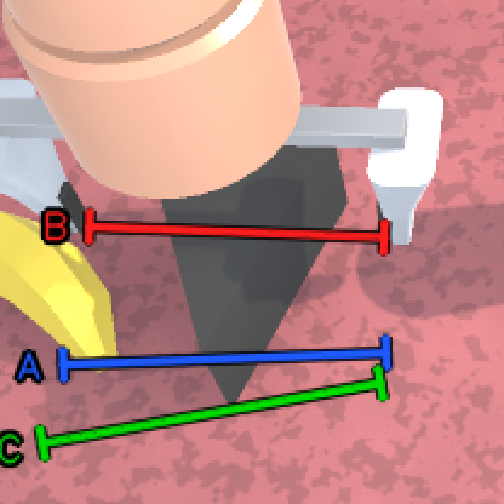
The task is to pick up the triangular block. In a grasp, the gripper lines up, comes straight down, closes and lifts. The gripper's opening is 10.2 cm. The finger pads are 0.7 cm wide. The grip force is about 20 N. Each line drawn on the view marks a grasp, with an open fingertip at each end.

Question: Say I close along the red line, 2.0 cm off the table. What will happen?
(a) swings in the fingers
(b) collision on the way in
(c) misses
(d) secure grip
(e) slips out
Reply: d
